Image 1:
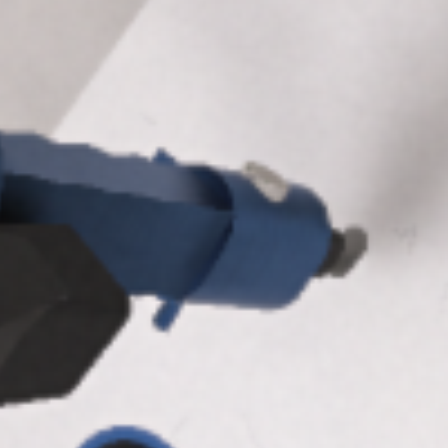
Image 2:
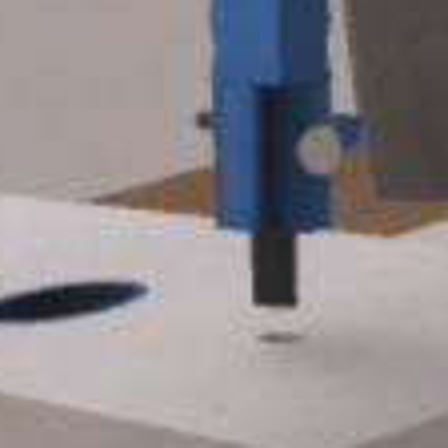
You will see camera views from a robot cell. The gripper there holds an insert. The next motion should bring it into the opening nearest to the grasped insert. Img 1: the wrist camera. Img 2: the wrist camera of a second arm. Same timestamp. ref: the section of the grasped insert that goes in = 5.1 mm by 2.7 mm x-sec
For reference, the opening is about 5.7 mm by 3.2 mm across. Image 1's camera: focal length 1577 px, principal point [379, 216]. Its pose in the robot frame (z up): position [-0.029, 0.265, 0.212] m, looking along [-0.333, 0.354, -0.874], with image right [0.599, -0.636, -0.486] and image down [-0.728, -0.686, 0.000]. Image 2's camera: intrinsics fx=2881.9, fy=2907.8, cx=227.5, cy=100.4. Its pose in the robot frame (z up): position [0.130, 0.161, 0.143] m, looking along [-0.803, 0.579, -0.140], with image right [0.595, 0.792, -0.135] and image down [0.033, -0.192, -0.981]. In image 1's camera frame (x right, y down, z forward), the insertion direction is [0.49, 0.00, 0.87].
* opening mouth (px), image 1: [345, 251]
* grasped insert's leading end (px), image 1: [327, 254]
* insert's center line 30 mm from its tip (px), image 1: [107, 220]
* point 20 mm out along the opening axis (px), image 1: [225, 256]
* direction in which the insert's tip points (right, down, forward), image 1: [0.54, 0.11, 0.84]
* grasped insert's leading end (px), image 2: [275, 305]
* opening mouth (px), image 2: [280, 337]
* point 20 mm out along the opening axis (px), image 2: [252, 127]
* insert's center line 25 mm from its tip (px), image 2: [270, 37]
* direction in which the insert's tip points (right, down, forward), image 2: [0.02, 1.00, 0.09]
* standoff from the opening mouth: 3.1 mm
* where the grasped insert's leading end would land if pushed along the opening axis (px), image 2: [279, 337]
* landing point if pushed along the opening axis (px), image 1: [344, 253]
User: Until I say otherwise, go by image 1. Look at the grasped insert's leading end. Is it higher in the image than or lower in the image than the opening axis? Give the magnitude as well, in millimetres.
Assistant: lower, 0.1 mm
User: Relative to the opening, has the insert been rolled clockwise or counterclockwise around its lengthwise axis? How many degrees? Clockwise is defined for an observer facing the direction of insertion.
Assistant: counterclockwise, 9°
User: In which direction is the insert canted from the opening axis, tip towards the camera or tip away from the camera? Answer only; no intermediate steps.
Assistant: towards
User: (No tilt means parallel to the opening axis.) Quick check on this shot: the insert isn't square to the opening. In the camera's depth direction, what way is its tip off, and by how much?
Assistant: Toward the camera, 4°
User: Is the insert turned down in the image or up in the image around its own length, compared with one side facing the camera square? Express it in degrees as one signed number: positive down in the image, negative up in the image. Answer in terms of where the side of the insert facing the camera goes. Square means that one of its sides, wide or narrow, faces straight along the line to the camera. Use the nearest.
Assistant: +28
